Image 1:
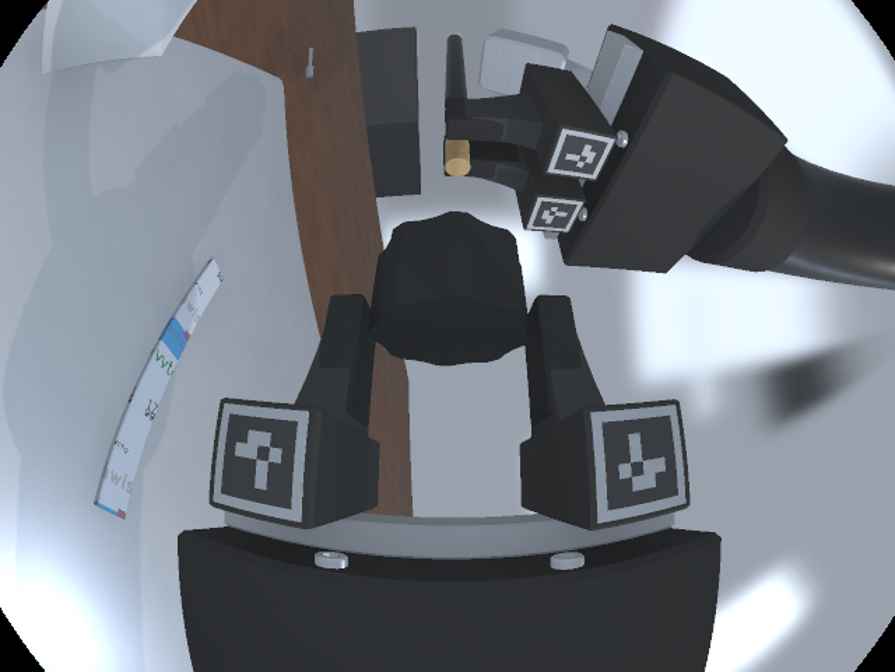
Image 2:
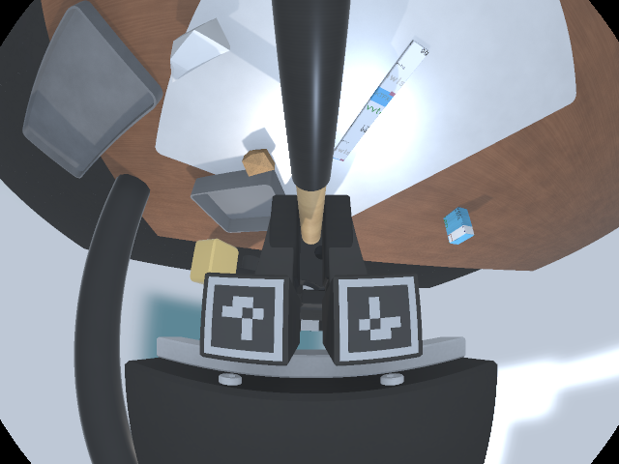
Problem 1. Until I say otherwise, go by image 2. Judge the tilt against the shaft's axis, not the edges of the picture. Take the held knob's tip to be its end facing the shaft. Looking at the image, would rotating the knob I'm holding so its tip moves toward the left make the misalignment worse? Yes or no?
No
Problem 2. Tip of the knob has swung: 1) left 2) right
2
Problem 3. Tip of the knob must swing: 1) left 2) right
1
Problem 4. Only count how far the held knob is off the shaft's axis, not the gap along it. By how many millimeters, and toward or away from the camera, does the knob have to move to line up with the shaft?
2.2 mm toward the camera.
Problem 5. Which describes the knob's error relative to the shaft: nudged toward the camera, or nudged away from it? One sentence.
It's nudged away from the camera.
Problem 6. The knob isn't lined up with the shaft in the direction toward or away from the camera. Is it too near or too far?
Too far
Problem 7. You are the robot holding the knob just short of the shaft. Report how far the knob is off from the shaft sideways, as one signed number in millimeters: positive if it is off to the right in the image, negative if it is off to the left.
+5.2 mm
